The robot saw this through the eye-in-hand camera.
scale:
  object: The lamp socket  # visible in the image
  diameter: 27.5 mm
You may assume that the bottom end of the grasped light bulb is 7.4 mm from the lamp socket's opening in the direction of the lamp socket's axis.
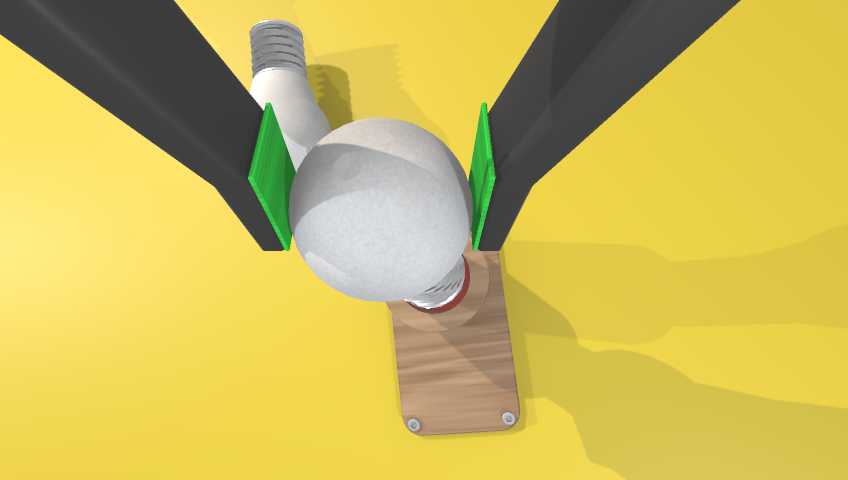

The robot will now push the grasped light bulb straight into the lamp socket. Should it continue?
Not yet. Tilt the grasped light bulb's rear end 5° right and 14° toward the bottom of the picture, pivoting on its leading end. Move the grasped light bulb 0.6 mm toward the bottom of the picture. Then guide it straight in.
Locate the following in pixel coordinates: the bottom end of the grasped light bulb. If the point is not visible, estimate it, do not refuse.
(430, 273)
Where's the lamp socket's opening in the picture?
(432, 276)
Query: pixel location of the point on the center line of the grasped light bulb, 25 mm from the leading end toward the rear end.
(412, 250)
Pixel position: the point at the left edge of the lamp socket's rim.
(396, 276)
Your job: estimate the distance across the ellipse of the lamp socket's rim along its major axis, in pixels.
74
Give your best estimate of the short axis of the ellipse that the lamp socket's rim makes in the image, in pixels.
73
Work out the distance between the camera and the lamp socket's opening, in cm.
16.3 cm
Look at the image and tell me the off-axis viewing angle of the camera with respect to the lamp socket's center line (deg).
8
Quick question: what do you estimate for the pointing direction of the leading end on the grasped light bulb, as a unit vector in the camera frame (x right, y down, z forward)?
[0.25, 0.35, 0.90]
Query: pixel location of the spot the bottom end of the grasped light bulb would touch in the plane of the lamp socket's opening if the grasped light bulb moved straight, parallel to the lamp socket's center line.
(433, 274)
